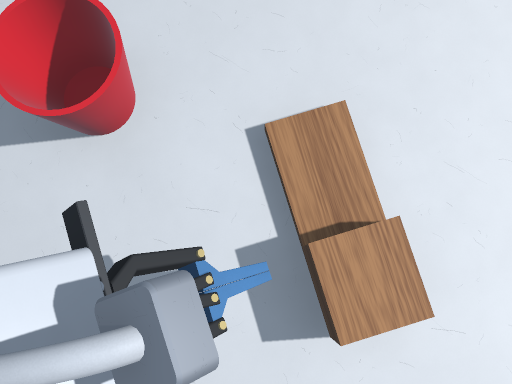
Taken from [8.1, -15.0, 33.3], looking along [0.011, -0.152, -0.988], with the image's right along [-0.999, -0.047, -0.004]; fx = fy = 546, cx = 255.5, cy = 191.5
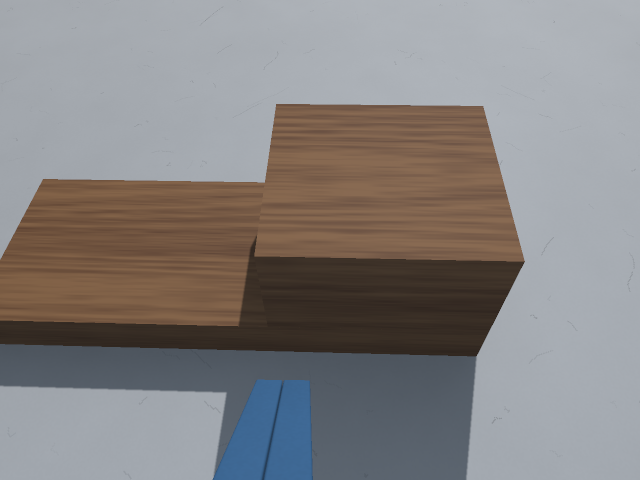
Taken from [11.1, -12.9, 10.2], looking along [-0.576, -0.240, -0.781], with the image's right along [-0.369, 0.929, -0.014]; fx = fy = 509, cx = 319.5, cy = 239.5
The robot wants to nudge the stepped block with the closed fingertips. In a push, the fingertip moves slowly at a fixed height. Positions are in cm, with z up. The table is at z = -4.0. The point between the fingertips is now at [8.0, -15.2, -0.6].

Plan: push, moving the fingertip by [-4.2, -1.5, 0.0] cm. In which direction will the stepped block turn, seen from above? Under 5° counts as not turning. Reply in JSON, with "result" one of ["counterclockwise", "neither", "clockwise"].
{"result": "neither"}
